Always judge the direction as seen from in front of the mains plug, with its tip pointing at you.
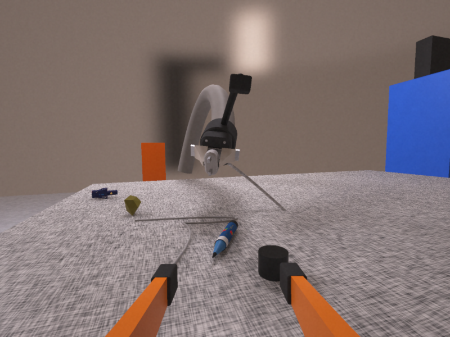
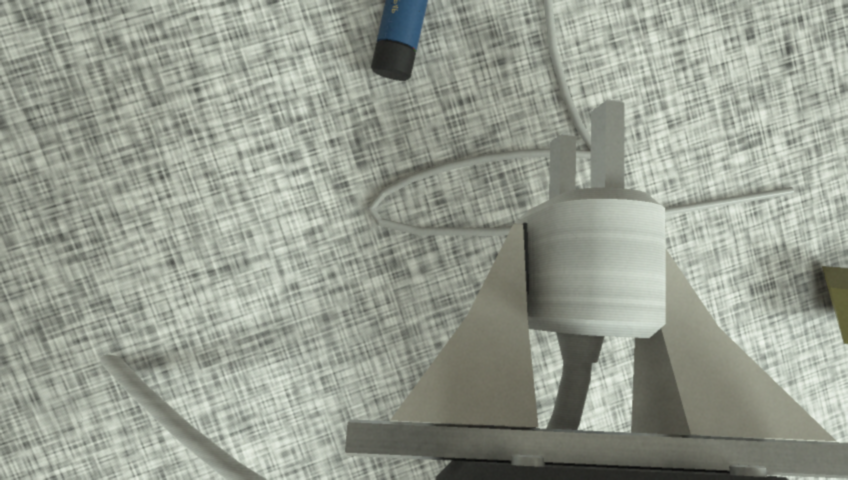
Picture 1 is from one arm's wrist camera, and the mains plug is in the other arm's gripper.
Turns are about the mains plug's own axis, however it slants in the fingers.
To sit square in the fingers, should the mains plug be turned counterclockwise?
No
